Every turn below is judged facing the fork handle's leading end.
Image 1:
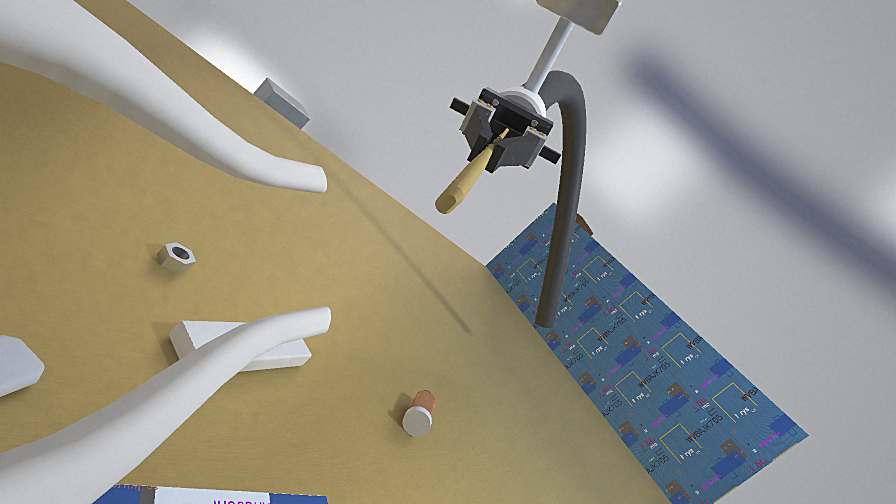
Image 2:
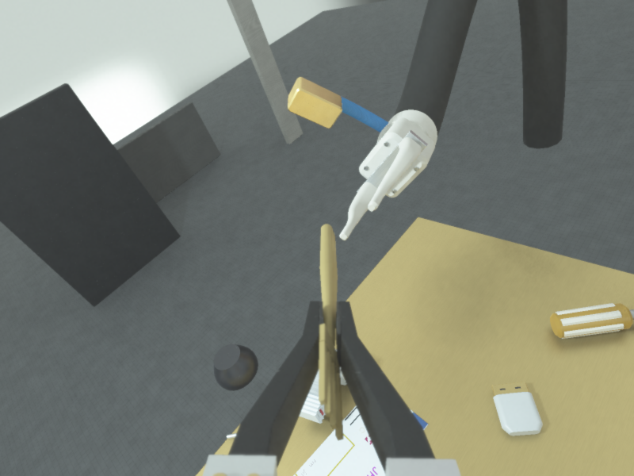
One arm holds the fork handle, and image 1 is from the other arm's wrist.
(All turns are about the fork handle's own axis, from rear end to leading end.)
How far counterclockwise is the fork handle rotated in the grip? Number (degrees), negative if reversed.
-19

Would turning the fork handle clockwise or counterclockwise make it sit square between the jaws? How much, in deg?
Counterclockwise, 19 deg

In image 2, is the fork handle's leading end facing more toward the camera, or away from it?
Away
